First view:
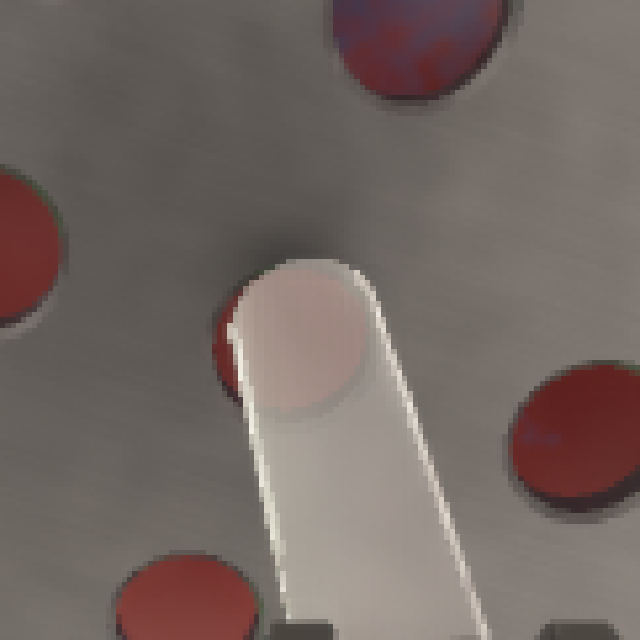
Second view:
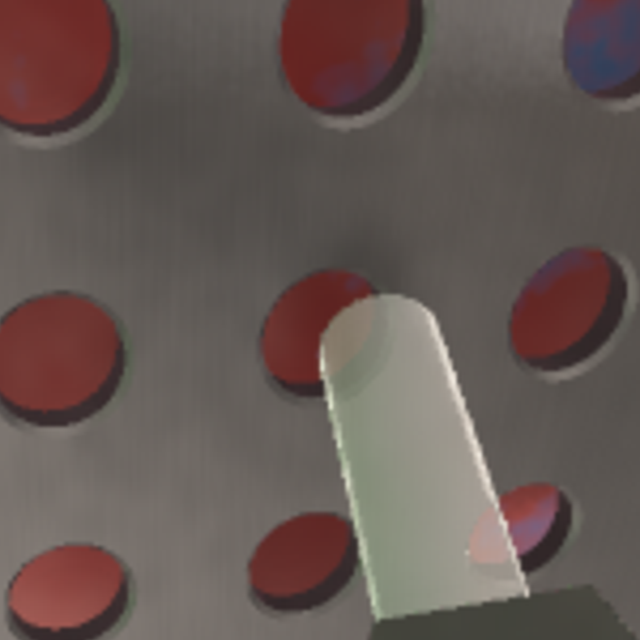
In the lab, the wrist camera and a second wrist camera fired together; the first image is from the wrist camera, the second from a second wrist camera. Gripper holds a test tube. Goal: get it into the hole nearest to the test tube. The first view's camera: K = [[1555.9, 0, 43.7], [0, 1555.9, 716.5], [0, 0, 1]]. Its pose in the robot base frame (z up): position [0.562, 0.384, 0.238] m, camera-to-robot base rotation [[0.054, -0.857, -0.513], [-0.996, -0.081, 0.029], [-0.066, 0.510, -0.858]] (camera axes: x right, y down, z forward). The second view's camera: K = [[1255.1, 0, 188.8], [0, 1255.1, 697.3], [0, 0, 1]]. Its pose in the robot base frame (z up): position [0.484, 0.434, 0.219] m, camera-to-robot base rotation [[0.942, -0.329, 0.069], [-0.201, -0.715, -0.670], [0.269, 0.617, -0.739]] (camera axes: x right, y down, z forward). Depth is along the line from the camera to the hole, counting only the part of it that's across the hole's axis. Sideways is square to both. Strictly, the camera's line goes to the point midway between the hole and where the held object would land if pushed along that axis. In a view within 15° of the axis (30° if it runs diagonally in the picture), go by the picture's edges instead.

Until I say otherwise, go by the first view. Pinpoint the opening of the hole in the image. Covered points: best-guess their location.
x=292, y=350

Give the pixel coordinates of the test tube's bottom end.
x=302, y=319

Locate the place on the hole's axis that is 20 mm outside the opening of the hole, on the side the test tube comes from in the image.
x=310, y=429

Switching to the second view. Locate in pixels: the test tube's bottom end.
x=377, y=344

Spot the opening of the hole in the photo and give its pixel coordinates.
x=328, y=339

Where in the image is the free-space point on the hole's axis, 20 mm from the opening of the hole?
x=403, y=426

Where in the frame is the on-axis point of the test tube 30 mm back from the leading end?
x=430, y=535

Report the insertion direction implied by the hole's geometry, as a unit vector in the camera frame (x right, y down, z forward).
[-0.27, -0.62, 0.74]

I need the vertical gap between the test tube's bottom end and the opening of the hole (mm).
4.0 mm

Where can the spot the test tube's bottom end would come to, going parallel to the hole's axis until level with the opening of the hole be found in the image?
x=363, y=328

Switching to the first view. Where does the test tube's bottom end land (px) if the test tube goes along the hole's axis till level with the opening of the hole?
x=299, y=306

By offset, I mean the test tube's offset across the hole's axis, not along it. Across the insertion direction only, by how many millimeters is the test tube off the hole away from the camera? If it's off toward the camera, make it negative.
-3.7 mm

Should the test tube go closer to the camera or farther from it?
Farther

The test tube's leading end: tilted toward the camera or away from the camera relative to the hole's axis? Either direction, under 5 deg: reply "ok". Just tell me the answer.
Toward

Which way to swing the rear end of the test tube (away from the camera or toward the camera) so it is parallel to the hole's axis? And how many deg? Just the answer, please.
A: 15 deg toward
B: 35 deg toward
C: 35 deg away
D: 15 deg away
A

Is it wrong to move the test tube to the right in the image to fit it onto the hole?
Yes
